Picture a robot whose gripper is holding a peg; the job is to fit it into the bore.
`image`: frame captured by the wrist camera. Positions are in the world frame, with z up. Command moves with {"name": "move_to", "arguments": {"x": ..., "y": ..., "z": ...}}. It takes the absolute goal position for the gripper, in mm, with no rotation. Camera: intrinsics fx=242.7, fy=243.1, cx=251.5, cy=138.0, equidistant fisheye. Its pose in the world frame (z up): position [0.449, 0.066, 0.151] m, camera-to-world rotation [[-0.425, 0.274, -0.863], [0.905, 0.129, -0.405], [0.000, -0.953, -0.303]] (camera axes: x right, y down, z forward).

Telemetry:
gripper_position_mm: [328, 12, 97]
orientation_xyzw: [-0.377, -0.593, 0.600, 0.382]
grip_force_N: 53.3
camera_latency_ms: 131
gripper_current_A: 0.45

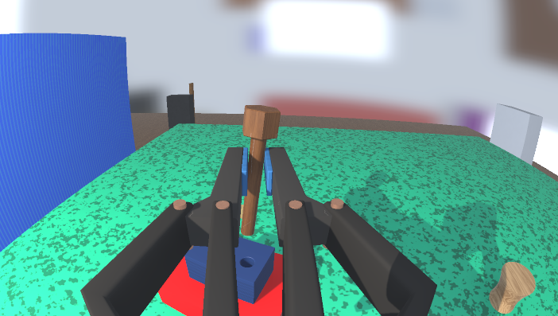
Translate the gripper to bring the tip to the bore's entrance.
{"name": "move_to", "arguments": {"x": 333, "y": 14, "z": 73}}
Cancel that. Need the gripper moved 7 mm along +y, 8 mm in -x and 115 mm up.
{"name": "move_to", "arguments": {"x": 320, "y": 19, "z": 212}}
